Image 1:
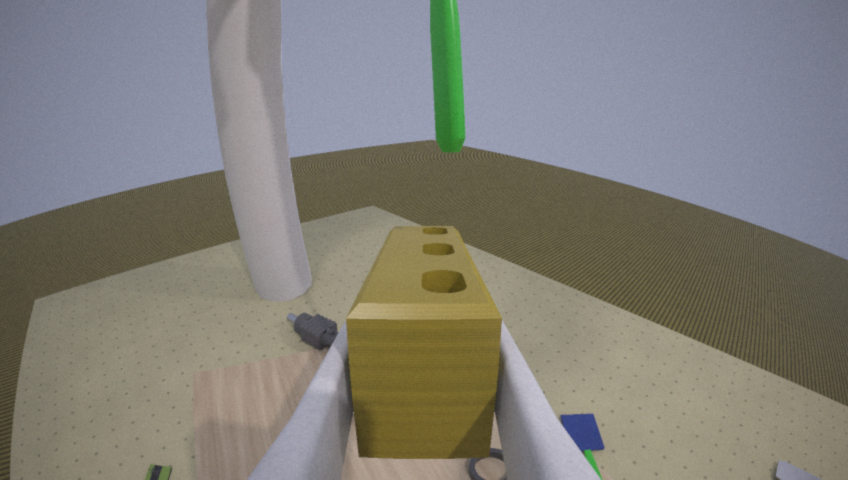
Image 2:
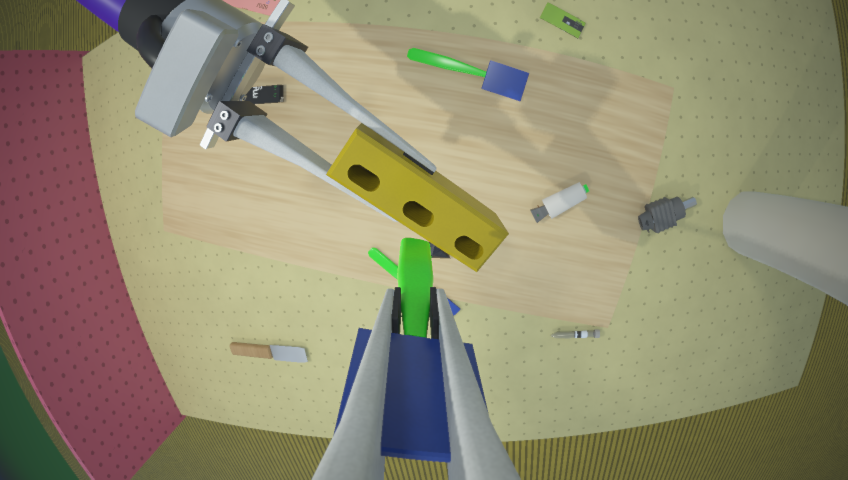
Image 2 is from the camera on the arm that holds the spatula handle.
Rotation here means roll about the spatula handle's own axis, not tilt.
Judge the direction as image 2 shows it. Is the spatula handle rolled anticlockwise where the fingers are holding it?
no
